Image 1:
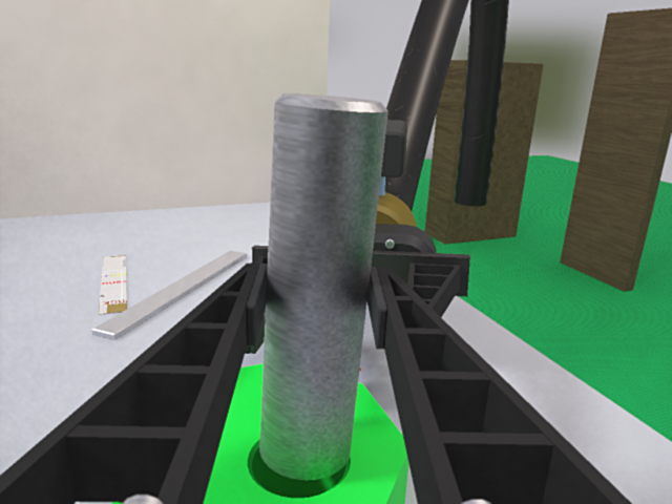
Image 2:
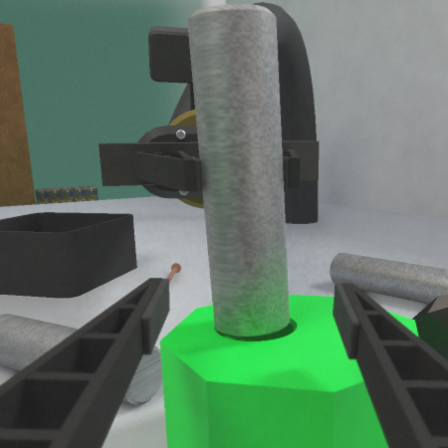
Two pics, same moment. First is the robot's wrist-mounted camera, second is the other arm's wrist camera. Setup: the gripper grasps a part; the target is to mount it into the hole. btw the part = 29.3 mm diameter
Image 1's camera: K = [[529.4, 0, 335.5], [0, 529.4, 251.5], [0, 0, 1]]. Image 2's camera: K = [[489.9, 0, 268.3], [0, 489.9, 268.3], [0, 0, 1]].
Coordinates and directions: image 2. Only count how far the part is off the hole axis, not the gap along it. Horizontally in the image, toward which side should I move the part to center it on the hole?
The right.
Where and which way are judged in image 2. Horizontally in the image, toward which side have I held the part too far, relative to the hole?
The left.
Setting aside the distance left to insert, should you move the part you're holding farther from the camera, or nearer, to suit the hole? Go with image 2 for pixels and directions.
Farther
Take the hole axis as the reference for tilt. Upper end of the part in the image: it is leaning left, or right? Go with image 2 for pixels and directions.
left
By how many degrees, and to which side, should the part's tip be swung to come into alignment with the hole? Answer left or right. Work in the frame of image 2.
2 degrees, left
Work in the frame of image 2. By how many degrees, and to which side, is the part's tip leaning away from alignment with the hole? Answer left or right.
2 degrees, right
